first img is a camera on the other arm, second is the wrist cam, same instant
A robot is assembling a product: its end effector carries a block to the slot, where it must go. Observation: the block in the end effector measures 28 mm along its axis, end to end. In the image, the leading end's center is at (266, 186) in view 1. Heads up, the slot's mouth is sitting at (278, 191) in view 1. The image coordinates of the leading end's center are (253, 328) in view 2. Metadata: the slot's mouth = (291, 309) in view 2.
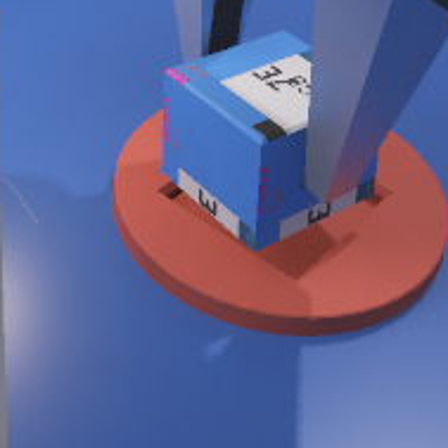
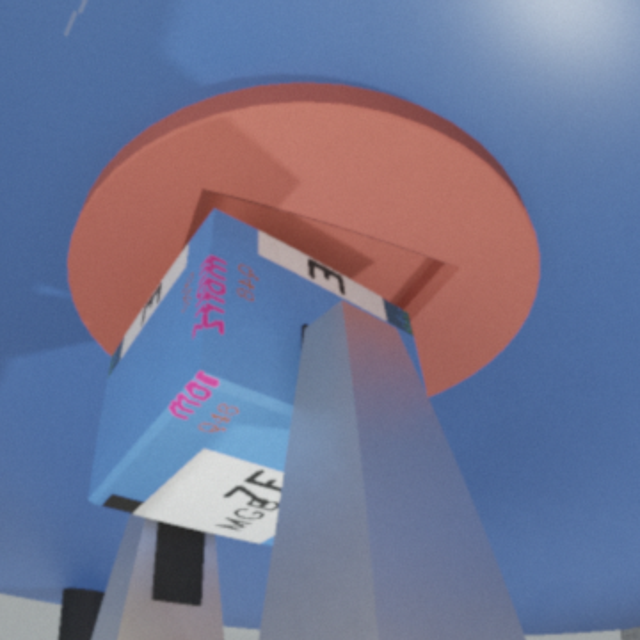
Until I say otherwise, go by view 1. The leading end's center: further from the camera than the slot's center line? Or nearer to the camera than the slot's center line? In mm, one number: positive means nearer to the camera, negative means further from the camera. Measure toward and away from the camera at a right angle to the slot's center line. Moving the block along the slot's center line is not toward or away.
5.6
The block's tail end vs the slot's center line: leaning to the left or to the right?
left
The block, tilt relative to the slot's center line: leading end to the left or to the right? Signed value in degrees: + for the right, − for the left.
5
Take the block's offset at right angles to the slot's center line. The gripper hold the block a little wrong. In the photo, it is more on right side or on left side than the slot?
Left side
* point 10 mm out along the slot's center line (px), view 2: (290, 358)
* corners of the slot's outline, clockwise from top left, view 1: (166, 190), (262, 121), (386, 193), (297, 275)
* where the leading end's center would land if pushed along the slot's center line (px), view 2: (255, 301)
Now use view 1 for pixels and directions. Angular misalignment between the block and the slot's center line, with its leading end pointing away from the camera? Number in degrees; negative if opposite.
-4
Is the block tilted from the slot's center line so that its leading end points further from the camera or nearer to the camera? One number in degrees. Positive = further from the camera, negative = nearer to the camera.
-4
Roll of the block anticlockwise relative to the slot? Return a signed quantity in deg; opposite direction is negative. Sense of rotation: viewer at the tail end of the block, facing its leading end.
-15
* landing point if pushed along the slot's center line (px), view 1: (263, 204)
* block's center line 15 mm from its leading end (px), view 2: (253, 405)
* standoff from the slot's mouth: 5.6 mm
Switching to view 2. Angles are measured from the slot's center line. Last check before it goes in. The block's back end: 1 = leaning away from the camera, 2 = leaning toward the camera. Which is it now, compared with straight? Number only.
2
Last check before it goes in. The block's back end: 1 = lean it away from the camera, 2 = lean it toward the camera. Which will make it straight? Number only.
1
